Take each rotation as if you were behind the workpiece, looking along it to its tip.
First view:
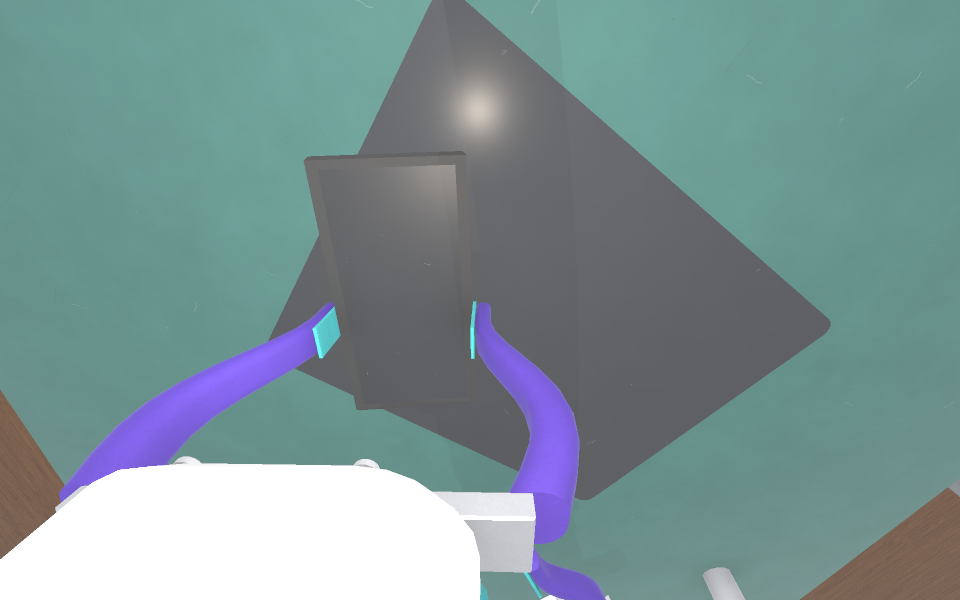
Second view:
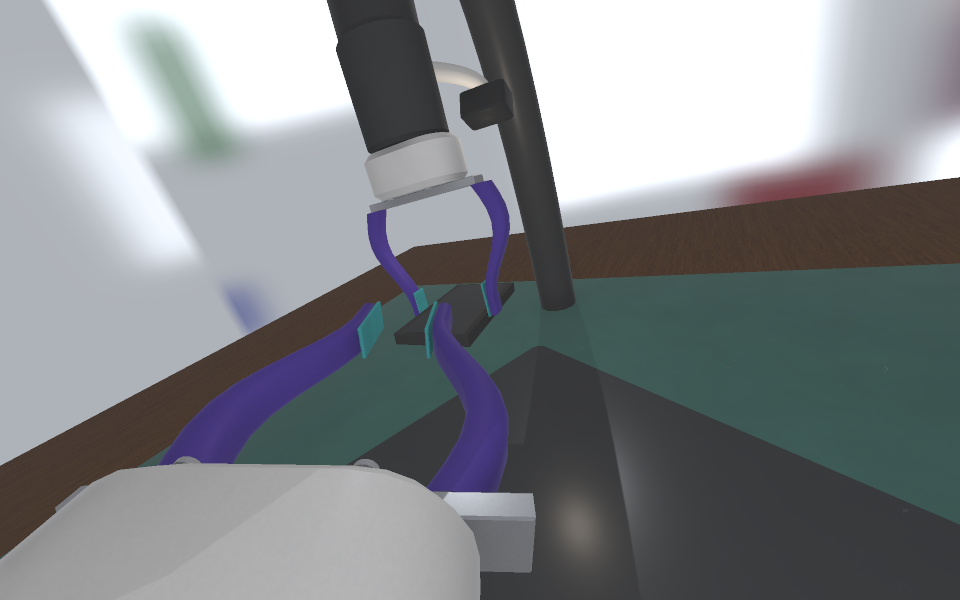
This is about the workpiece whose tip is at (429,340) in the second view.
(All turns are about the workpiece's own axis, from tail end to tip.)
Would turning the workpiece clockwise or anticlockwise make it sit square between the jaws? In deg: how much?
clockwise, 5 degrees
